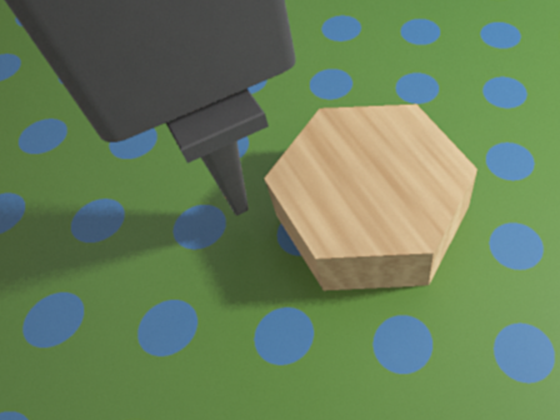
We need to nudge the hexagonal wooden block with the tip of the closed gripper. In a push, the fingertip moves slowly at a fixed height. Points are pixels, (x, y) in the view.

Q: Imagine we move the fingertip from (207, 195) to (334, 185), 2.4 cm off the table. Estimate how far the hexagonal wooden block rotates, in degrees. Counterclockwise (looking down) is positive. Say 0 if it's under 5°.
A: 0
